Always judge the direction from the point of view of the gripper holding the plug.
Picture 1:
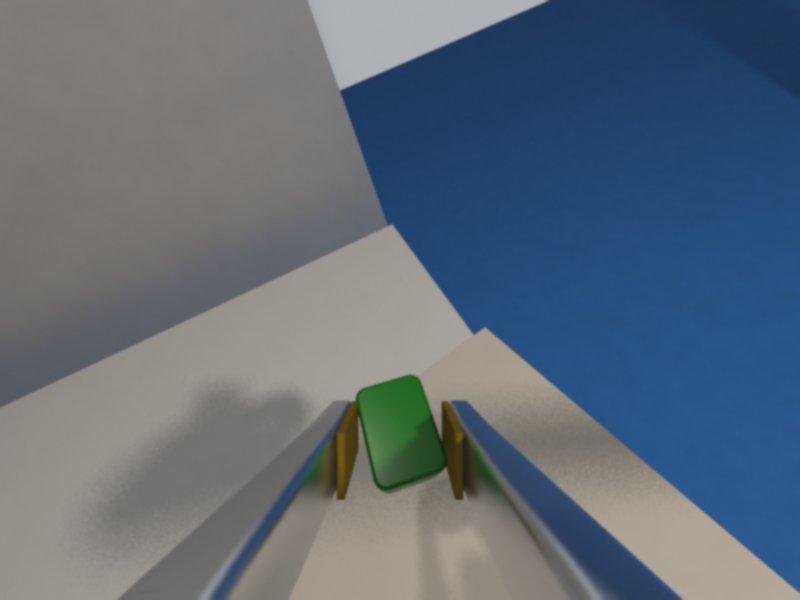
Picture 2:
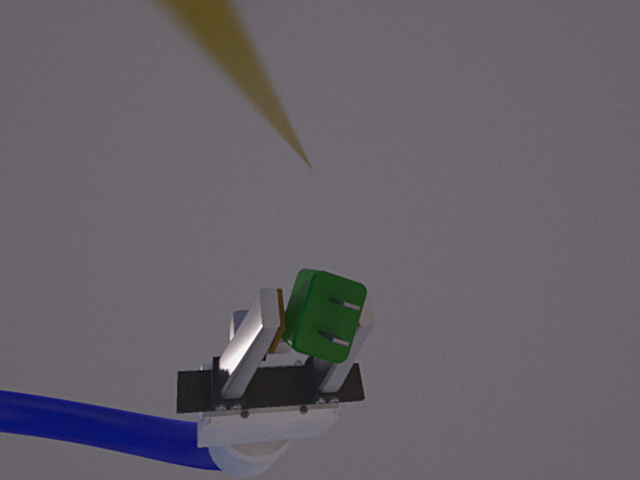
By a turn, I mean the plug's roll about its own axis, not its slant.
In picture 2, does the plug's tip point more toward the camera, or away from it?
Toward
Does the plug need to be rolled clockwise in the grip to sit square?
Yes
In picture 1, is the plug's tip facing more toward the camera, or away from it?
Away
